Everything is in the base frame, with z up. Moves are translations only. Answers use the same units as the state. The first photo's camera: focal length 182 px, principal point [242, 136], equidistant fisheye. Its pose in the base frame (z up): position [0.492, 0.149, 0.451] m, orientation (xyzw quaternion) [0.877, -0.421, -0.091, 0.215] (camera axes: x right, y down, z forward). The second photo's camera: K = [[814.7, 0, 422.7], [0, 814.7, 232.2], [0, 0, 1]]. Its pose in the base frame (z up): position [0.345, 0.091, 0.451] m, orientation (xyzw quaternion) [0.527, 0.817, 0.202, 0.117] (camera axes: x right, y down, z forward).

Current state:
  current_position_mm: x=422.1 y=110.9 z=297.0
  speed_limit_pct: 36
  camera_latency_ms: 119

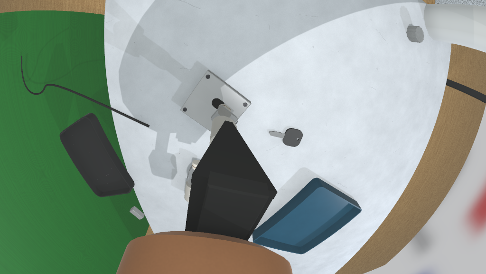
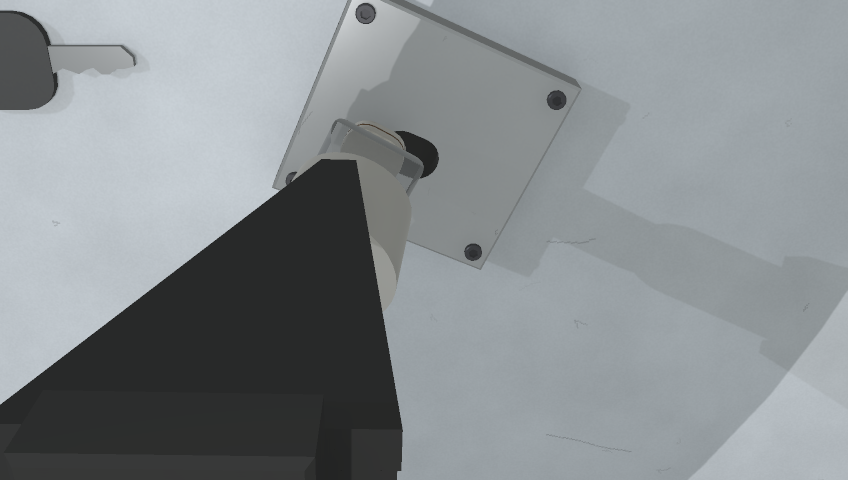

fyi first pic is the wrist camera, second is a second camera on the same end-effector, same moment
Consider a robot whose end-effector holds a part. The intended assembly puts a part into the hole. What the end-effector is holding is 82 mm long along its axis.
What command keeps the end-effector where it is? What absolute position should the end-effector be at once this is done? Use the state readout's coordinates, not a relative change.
x=422.1 y=110.9 z=297.0
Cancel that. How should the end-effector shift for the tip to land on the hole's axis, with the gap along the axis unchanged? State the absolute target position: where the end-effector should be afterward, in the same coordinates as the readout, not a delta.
x=422.0 y=121.2 z=297.0
